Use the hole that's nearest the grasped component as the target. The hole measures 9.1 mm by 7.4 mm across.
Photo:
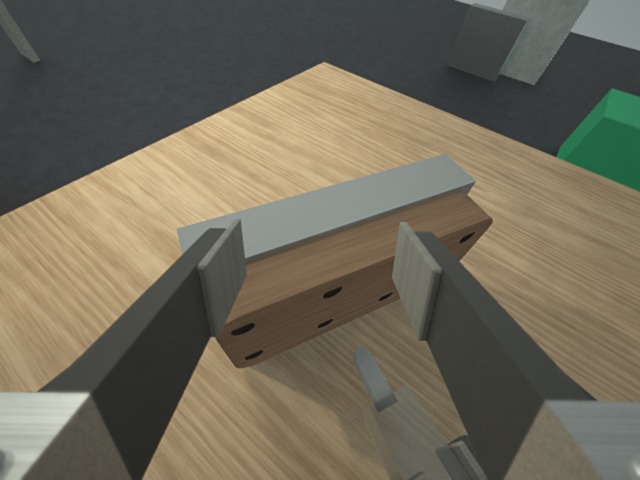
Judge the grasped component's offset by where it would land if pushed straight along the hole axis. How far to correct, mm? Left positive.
-2 mm
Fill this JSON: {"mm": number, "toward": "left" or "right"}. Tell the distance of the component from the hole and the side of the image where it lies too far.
{"mm": 2, "toward": "left"}
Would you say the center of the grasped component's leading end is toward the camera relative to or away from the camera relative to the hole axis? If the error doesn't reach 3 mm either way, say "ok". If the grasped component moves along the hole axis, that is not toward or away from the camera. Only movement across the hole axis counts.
away
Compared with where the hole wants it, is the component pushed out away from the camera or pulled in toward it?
Pushed out
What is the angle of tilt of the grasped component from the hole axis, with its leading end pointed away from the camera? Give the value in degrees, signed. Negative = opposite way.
0
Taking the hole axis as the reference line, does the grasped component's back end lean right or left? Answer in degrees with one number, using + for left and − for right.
0
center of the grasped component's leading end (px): (358, 350)
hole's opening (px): (332, 292)
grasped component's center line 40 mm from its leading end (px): (421, 469)
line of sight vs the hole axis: 70°
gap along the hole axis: 24 mm
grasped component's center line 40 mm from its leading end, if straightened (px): (421, 469)
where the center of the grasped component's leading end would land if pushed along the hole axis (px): (330, 297)
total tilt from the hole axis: 0°
